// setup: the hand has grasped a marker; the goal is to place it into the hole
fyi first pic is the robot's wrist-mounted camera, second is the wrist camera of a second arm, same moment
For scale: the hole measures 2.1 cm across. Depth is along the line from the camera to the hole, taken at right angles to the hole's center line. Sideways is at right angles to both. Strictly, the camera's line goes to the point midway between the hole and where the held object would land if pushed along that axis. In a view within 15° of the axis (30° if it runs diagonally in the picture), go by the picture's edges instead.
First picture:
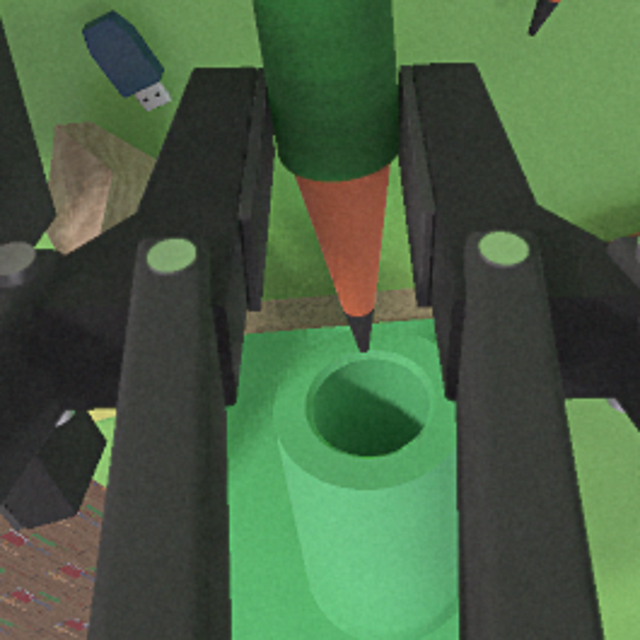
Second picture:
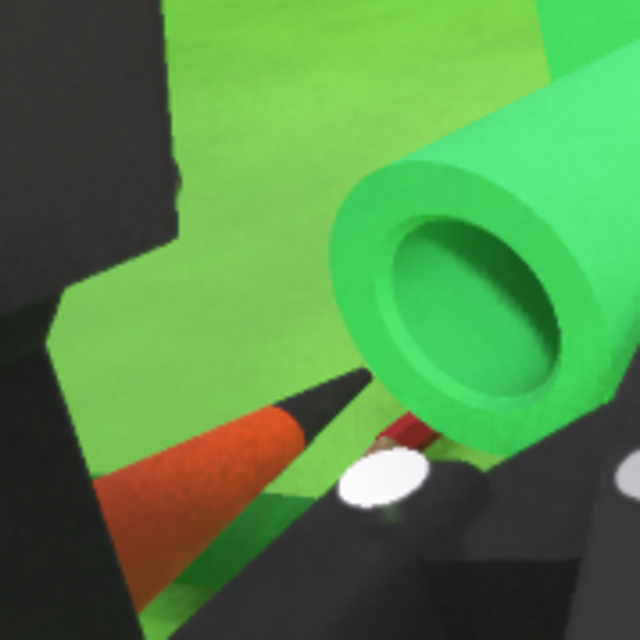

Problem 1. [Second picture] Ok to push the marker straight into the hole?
Yes. It's lined up and straight, so slide it straight in.

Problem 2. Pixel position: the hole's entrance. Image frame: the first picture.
(370,400)

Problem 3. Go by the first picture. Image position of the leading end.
(363,348)

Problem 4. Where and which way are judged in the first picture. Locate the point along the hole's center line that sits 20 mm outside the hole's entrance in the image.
(360,321)

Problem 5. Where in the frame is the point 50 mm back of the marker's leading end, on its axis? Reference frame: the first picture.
(333,94)

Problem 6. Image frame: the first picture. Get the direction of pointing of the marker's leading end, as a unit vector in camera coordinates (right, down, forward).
[0.10, 0.84, 0.53]

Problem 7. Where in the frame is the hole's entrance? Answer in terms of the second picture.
(467,315)

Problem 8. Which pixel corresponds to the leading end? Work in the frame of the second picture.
(365,374)

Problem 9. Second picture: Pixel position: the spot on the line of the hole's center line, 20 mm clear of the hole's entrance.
(322,412)

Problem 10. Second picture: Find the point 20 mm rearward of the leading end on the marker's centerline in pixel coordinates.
(191,491)

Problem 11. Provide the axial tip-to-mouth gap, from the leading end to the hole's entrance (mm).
14 mm

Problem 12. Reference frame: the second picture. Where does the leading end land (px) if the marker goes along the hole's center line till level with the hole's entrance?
(464,308)

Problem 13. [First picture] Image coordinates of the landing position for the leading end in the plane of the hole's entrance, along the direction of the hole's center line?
(370,404)
